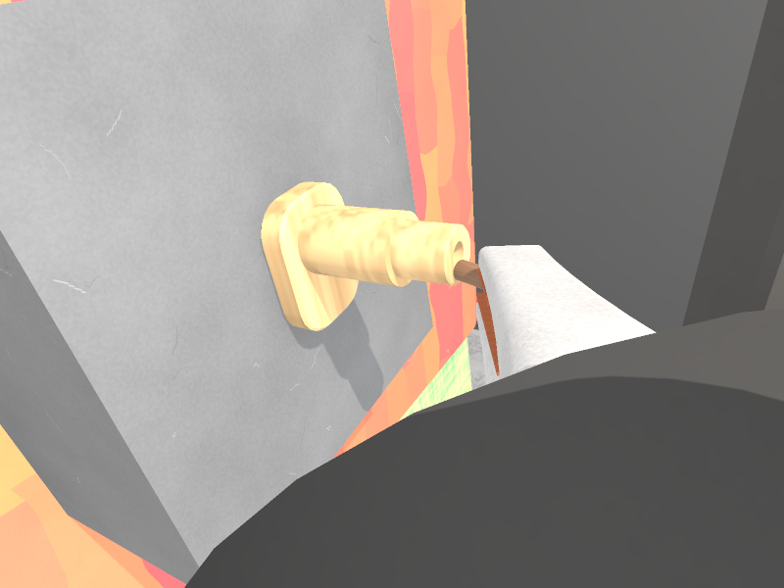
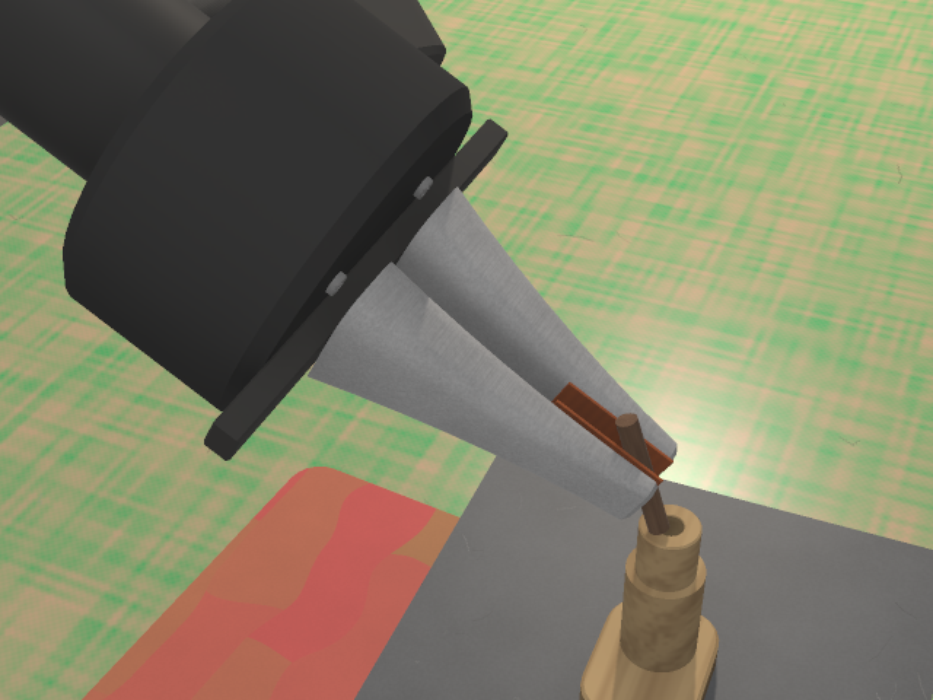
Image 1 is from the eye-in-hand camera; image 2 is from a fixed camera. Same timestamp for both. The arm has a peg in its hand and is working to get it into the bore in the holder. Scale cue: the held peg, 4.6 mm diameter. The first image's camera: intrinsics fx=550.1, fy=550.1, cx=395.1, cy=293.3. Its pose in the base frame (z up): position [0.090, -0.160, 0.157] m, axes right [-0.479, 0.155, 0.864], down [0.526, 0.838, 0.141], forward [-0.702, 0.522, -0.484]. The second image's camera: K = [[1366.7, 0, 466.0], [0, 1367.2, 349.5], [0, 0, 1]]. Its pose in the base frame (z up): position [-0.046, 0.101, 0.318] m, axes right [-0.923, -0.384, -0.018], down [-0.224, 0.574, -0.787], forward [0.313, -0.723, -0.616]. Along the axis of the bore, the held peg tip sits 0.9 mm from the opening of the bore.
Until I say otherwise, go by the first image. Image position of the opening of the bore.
(459, 255)

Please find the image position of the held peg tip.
(460, 269)

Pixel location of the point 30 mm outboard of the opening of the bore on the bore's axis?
(604, 272)

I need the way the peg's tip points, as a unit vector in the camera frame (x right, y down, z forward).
[-0.67, -0.29, 0.68]

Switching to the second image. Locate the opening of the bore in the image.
(670, 525)

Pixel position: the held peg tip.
(658, 527)

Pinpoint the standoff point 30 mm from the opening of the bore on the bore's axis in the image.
(681, 417)

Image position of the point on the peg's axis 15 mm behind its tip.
(642, 471)

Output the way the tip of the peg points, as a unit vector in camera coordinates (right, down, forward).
[0.30, 0.83, 0.48]

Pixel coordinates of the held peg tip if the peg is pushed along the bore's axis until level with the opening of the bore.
(658, 530)

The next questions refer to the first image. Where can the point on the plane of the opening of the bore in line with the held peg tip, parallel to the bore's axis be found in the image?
(456, 269)

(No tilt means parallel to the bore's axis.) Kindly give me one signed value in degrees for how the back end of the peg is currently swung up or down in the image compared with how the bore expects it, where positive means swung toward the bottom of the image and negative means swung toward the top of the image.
+9°

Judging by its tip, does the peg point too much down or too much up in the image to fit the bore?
up

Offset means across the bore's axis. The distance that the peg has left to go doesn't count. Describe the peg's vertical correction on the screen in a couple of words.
Move it up

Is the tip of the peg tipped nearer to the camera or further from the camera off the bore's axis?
further

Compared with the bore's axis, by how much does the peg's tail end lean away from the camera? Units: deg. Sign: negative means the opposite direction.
-16

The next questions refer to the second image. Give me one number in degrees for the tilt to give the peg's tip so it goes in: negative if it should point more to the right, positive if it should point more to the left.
+17°

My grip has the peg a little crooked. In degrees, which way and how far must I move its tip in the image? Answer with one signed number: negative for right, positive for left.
17°
